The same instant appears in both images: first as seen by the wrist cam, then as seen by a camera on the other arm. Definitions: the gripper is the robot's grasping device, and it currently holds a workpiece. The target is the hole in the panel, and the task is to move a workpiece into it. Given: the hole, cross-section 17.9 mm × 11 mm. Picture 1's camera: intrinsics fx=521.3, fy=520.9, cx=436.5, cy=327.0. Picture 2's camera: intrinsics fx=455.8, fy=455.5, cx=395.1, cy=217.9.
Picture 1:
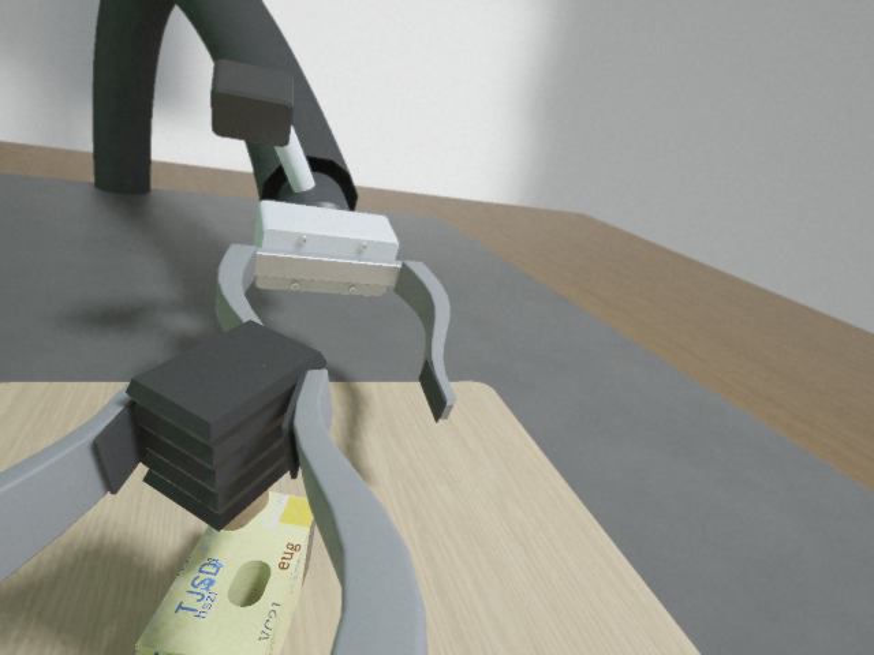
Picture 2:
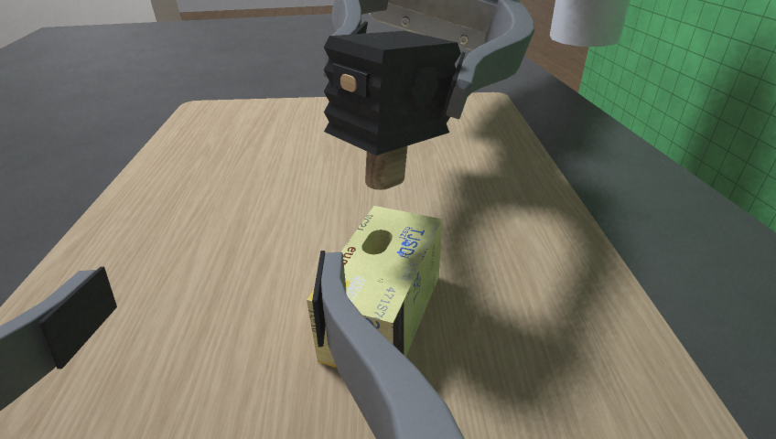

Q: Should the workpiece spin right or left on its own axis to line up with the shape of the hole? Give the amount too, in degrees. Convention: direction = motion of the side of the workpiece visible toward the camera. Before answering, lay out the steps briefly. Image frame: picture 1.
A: Across its tip, its midline runs from (220, 528) to (262, 491)
Matched to the hole, that would run from (231, 531) to (252, 488)
So it's rolled about 24° left
Answer: 24 degrees right

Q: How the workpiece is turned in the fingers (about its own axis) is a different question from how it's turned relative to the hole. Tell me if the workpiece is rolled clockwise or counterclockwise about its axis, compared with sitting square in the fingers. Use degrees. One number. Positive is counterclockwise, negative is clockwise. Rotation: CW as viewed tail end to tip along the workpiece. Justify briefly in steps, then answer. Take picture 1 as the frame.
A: Across its tip, its midline runs from (220, 528) to (262, 491)
Square in the fingers, that would run from (235, 532) to (248, 487)
So it's rolled about 33° clockwise
Answer: -33

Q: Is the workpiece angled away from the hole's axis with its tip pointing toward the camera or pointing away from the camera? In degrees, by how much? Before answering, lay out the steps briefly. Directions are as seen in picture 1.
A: If it were straight, the workpiece would be seen about 46° from end-on
It's seen about 41° from end-on
Its tail end leans 46 - 41 = 5° toward the camera, so its tip points away from the camera
Answer: 5 degrees away

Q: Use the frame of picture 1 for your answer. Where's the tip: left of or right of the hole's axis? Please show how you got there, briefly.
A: Tip at (242, 509), hole at (249, 582)
Gap along the axis ≈ 30.8 mm
Pushed straight in, it lands at (236, 581)
Its miss has a component of 13.4 px left
Scale that way ≈ 3.28 px/mm
Offset = 13.4 / 3.28 = 4.1 mm
Answer: left
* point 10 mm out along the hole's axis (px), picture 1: (251, 560)
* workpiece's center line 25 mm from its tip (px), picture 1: (238, 447)
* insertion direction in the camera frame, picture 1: [-0.21, 0.90, 0.39]
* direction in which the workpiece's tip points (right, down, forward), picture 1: [-0.15, 0.85, 0.50]
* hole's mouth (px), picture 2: (377, 241)
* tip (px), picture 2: (384, 181)
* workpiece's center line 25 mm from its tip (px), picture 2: (389, 120)
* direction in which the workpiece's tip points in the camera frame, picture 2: [-0.08, 0.86, 0.50]
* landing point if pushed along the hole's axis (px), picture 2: (386, 243)

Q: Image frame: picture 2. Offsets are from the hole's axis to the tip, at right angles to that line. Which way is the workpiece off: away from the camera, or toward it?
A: toward
